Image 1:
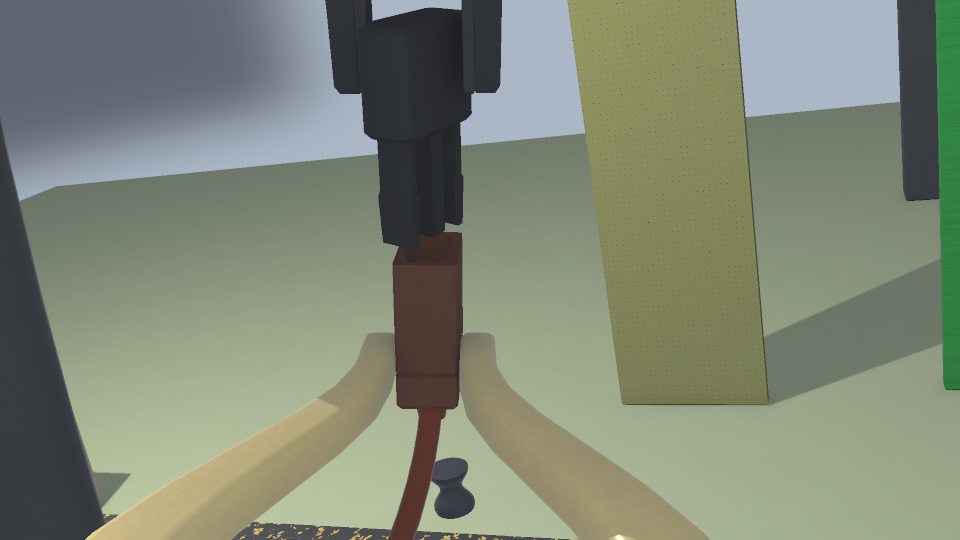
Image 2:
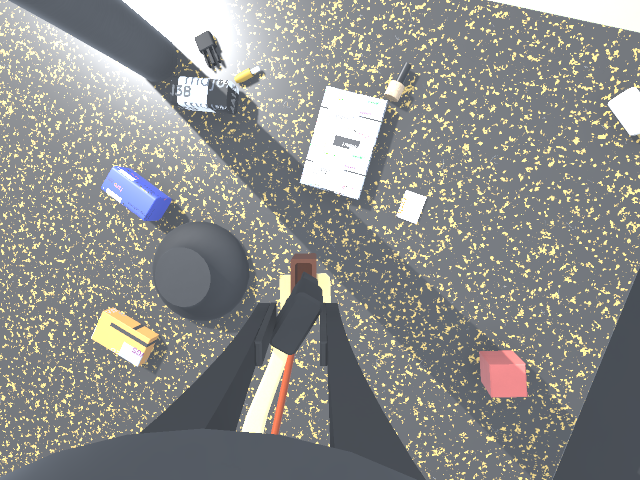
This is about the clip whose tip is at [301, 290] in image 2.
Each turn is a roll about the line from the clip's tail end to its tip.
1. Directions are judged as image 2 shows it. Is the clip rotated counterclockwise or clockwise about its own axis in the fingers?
clockwise
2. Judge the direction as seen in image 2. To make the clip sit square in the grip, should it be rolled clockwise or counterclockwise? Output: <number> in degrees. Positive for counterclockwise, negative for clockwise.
31
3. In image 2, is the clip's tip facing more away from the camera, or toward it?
away
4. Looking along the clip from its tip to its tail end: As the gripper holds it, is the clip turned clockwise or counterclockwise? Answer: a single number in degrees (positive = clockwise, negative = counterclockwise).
-31
